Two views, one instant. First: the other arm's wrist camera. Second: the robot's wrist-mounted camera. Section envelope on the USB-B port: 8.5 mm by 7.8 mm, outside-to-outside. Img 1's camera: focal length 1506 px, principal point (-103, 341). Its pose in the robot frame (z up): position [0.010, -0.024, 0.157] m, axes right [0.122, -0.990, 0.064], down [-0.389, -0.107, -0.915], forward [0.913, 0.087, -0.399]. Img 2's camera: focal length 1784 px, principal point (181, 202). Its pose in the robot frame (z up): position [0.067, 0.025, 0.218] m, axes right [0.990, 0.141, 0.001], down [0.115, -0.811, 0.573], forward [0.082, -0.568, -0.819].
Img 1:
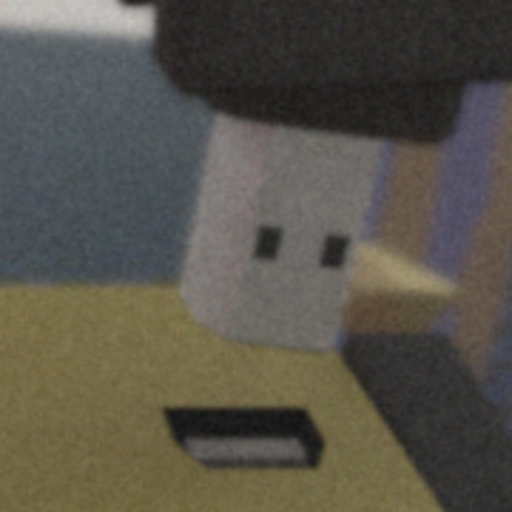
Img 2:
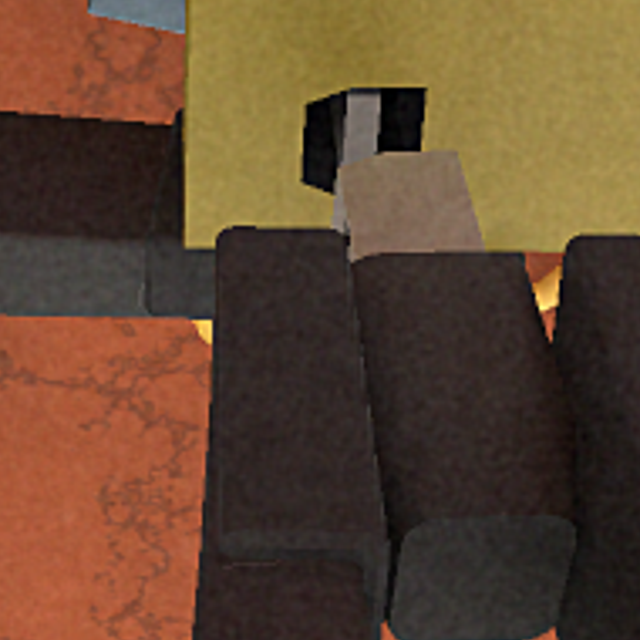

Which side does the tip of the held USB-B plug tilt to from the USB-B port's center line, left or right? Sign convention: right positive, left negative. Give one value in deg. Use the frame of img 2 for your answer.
-1.2
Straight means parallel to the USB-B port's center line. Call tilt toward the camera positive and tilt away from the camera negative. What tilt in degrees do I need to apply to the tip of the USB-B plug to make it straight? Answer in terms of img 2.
-8.2°
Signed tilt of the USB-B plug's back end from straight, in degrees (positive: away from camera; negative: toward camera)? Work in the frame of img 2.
+8.2°
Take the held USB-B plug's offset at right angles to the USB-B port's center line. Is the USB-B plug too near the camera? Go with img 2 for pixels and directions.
No
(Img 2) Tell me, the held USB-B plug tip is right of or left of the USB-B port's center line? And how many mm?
1.1 mm right
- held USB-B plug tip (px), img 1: (260, 326)
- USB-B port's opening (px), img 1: (247, 436)
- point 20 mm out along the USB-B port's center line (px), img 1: (283, 84)
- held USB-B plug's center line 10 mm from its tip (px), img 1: (301, 150)
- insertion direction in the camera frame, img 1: [0.00, 0.92, 0.40]
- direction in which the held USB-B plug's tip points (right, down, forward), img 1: [-0.13, 0.93, 0.34]
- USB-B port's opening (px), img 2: (362, 144)
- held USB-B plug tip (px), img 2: (391, 199)
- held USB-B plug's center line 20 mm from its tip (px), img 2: (445, 431)
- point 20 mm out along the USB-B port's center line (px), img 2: (394, 320)
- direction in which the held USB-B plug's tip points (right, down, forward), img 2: [-0.06, -0.63, 0.77]
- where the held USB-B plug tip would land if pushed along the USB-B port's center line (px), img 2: (381, 151)
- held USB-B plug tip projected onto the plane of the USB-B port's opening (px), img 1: (250, 426)
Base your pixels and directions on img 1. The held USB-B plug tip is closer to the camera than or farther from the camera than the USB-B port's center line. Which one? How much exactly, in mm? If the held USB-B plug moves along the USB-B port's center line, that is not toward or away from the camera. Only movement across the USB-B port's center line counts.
1.4 mm farther
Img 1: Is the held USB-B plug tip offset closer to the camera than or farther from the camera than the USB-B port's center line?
farther
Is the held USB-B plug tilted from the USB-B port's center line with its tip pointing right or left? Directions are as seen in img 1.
left
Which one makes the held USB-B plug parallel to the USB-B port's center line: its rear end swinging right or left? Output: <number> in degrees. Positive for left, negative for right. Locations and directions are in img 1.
6.7
